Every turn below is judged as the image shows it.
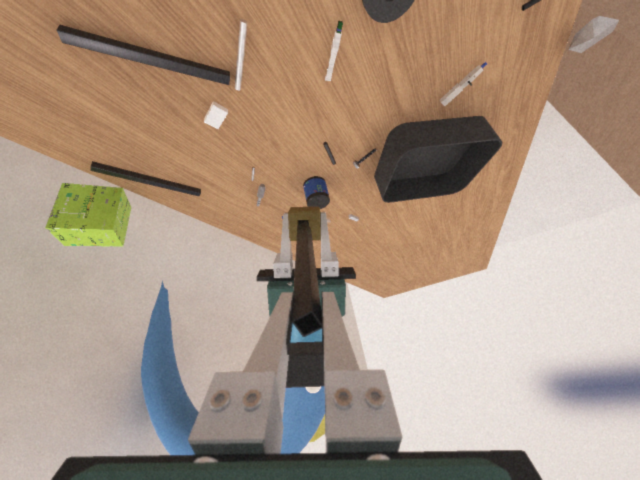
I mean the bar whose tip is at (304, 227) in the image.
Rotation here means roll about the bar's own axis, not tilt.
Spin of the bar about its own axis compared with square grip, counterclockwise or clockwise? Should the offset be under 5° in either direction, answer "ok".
counterclockwise
